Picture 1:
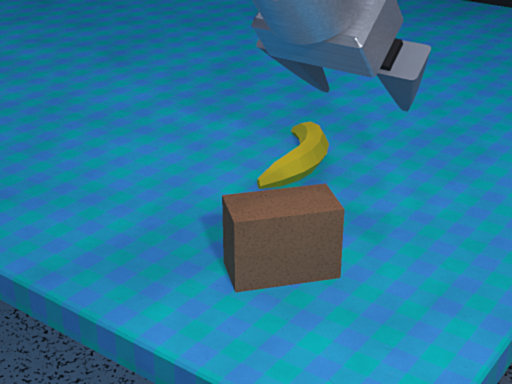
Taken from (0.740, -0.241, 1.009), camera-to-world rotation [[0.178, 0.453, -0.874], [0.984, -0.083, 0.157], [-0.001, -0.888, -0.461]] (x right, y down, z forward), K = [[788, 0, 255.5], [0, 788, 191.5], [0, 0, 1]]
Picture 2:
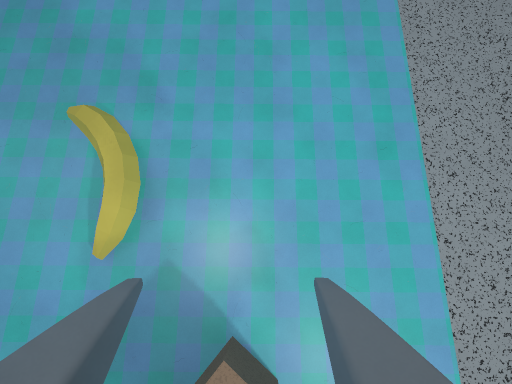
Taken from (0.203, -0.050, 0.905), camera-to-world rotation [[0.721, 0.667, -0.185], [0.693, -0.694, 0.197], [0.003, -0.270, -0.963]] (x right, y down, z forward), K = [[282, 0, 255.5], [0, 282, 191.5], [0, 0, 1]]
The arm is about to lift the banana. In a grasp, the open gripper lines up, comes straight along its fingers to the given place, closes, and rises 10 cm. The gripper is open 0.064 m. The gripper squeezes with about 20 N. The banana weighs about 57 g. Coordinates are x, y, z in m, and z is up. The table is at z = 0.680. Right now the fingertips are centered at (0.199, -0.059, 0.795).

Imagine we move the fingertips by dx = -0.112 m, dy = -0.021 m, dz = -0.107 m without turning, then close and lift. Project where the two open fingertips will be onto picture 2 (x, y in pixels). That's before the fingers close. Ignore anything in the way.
(83, 194) and (163, 194)

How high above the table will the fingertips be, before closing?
0.008 m

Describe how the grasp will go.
It's held firmly, and lifts cleanly.

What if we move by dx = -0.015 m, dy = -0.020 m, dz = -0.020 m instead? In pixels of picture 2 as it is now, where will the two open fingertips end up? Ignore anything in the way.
(101, 289) and (248, 289)

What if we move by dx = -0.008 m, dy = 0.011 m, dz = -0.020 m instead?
(168, 248) and (308, 248)

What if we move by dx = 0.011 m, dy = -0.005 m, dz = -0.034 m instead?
(176, 303) and (310, 303)

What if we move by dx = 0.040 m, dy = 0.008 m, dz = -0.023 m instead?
(237, 331) and (386, 331)

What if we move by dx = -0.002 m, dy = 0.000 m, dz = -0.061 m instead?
(180, 275) and (290, 275)

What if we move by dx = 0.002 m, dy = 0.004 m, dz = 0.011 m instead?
(141, 278) and (331, 277)

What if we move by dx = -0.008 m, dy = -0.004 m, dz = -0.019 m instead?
(141, 273) and (286, 273)

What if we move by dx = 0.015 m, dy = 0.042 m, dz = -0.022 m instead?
(251, 233) and (387, 233)
